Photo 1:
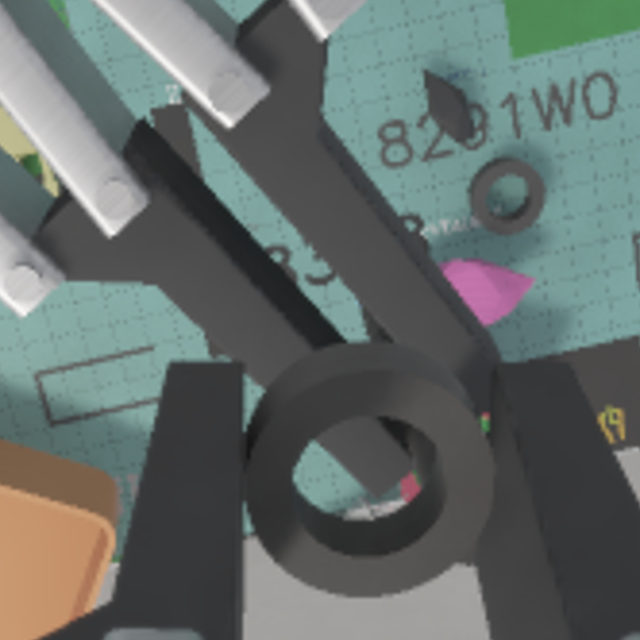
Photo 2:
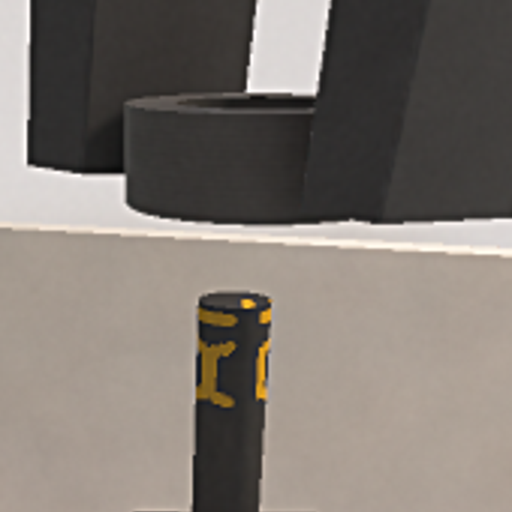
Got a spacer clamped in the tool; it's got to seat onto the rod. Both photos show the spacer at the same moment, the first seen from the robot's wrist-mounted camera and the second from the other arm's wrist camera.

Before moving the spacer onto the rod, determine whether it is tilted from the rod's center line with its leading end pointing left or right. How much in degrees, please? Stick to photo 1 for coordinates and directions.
0°
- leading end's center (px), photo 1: (361,452)
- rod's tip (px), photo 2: (235,299)

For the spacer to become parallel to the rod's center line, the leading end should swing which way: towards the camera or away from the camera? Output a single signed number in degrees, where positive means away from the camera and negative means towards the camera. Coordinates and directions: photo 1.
0
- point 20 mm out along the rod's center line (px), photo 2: (243,100)
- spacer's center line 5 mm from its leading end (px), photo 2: (259,143)
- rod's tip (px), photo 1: (472,533)
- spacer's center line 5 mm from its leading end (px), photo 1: (366,473)
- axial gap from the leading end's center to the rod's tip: 13 mm
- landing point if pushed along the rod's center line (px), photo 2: (248,349)

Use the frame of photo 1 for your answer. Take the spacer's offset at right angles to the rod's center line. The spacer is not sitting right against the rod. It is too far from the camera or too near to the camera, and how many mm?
Too near to the camera, by 19 mm.

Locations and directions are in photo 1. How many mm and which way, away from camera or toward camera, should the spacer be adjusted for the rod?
19 mm away from the camera.

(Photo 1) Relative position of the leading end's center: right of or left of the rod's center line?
left
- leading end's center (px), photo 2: (256,204)
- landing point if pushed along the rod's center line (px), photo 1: (351,403)
